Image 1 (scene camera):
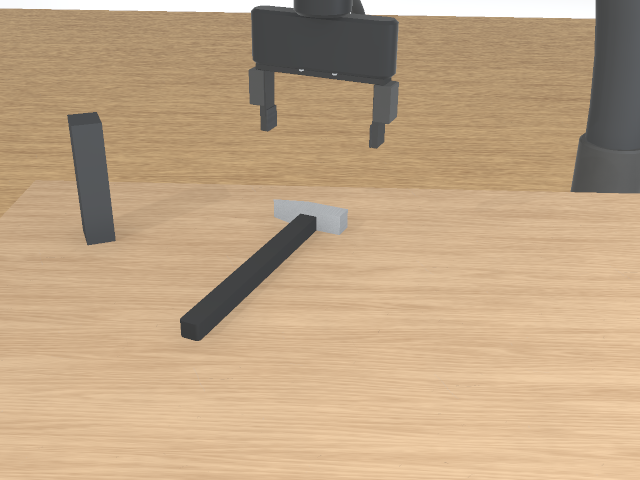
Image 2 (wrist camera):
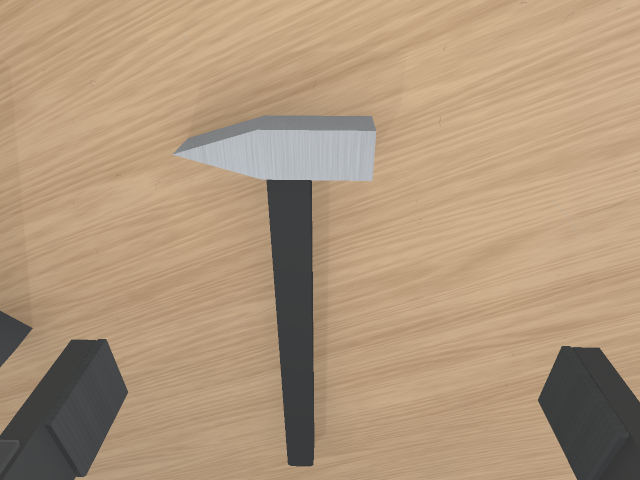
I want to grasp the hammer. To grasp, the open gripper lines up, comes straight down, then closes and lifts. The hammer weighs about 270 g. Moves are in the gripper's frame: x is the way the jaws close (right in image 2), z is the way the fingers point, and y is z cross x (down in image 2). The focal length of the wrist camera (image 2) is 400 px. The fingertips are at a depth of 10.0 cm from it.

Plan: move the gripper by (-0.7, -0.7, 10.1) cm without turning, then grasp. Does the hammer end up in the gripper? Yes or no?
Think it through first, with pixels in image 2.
Open fingertips: (199, 179) and (434, 180)
Their height above the table: 0.9 cm
Way in: clear.
The fingers overlap it by 1.3 cm from their tips.
Width at the pads: 4.6 cm
Once gripped, the pads press on it head-on.
Weight: about 270 g
Center of mass: (295, 188), 0.8 cm horizontally from the middle of where it's gripped
The pads can hold that.
Answer: Yes

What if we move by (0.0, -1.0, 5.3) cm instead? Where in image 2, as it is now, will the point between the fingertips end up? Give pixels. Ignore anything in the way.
(331, 227)

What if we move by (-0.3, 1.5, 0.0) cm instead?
(319, 406)
